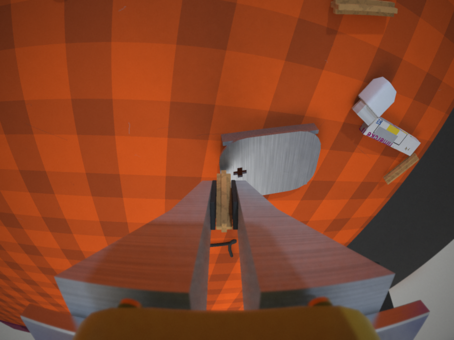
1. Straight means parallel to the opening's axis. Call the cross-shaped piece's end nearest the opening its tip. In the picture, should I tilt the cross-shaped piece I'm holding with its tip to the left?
Yes
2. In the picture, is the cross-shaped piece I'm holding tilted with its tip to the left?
No
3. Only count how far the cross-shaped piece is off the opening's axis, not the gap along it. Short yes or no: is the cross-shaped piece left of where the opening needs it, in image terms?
Yes
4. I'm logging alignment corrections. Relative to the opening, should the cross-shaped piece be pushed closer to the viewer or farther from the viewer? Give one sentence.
It should be pushed farther from the viewer.
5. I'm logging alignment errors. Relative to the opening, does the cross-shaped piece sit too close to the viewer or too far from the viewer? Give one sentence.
It sits too close to the viewer.
